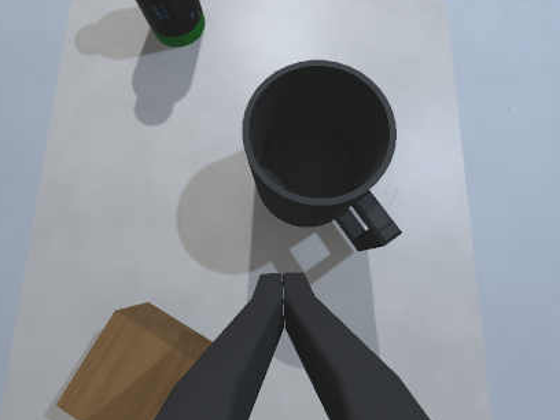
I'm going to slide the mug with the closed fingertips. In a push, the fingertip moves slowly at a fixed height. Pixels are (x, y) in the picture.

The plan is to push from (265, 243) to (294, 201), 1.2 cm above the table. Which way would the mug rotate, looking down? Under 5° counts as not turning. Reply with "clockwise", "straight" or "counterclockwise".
straight
